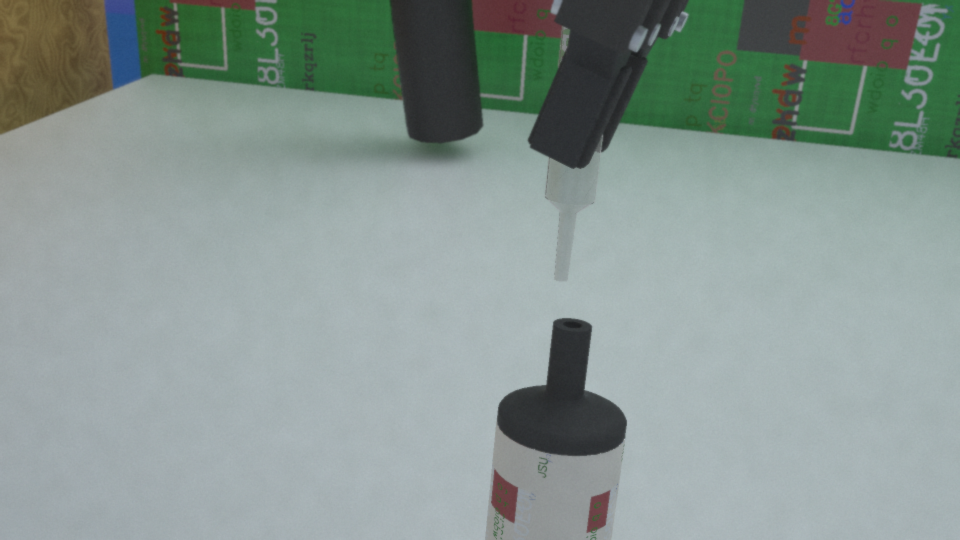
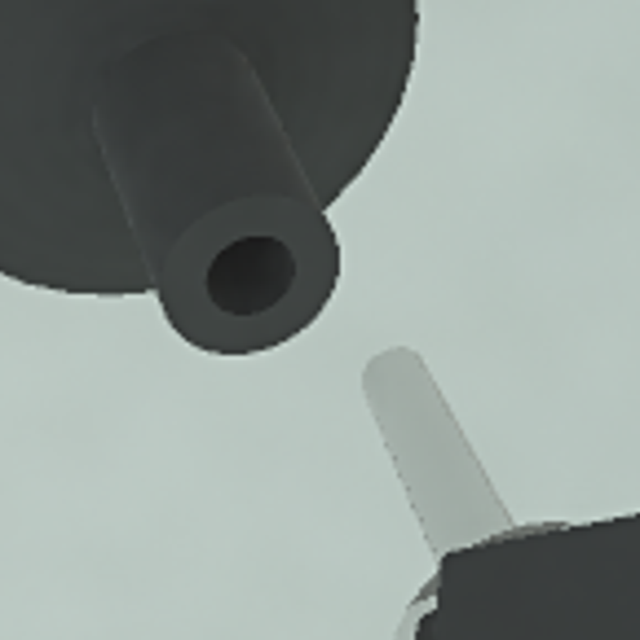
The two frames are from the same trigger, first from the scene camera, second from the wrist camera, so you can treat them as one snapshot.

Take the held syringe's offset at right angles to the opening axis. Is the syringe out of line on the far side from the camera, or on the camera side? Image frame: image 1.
On the far side from the camera, 2.1 mm.
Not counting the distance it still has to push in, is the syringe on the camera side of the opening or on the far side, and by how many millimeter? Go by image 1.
On the far side, 2.1 mm.
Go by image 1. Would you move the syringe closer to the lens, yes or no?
Yes
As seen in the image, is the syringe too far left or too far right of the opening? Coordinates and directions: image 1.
Too far left
